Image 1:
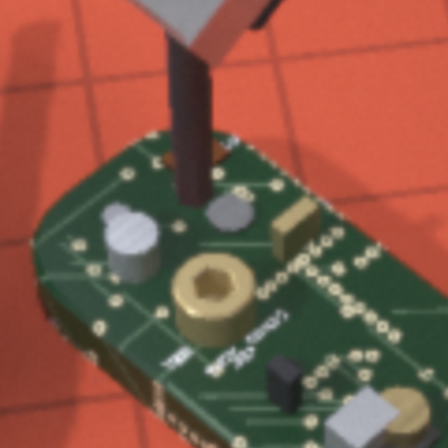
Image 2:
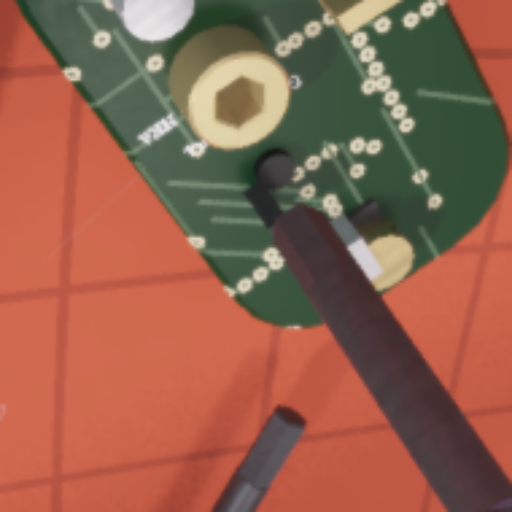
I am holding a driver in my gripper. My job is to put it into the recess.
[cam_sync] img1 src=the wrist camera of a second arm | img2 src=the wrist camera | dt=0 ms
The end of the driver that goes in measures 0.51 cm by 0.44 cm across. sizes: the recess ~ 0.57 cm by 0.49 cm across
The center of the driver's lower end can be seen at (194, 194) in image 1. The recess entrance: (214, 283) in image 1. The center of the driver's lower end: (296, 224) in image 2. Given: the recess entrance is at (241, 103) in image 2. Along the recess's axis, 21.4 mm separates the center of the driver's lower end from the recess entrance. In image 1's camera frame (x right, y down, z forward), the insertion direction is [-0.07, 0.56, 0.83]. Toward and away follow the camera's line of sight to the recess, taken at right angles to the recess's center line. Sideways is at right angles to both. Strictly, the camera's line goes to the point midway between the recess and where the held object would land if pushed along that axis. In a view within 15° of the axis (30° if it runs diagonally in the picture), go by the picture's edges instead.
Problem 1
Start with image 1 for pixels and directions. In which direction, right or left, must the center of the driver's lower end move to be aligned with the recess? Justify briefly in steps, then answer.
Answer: Leading end at (194, 194), recess at (214, 283)
Gap along the axis ≈ 21.4 mm
Pushed straight in, it lands at (200, 295)
Its miss has a component of 14.3 px left
Scale that way ≈ 7.67 px/mm
Offset = 14.3 / 7.67 = 1.9 mm
Answer: right
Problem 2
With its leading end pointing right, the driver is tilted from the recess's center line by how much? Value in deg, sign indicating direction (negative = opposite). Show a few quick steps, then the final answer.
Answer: Leading end at (194, 194)
20 mm back along its center line: (190, 93)
If it were straight, that would be at (188, 88)
The difference has a component of 1.9 px right
At about 8.65 px/mm, that's 1.9 / 8.65 = 0.2 mm
Its rear end leans asin(0.2 / 20) = 1° that way, so its leading end points left
Answer: -1
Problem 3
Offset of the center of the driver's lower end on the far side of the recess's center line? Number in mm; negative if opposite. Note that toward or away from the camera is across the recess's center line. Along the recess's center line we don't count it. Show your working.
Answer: Image 1: leading end at (194, 194), recess at (214, 283)
Image 2: leading end at (296, 224), recess at (241, 103)
Let g be the gap along the axis, d the offset away from image 1's camera, and s the offset to the right in image 1
s ≈ -1.9 mm
In image 1 it looks 11.2 mm out along the axis: 0.59 g + 0.81 d = 11.2
In image 2 it looks 11.6 mm out along the axis: 0.55 g - 0.59 d + 0.59 s = 11.6
Solving: g = 21.3 mm, d = -1.7 mm
Answer: -1.7
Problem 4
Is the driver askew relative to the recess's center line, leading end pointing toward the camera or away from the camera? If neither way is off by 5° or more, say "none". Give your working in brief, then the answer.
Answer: If it were straight, the driver would be seen about 38° from end-on
It's seen about 36° from end-on
Its rear end leans 38 - 36 = 2° toward the camera, so its leading end points away from the camera
Answer: none
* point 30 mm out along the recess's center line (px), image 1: (206, 138)
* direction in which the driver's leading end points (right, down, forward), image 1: [-0.09, 0.52, 0.85]
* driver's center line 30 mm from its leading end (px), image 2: (440, 440)
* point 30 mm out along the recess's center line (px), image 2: (357, 258)
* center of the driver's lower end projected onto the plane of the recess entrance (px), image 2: (219, 117)
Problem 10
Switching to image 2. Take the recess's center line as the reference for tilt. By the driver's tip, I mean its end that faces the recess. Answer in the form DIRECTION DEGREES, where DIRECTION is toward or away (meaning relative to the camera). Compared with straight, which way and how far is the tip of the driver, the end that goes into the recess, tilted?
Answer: toward 2
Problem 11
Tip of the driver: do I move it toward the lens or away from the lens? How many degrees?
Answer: Away from the lens, 2°
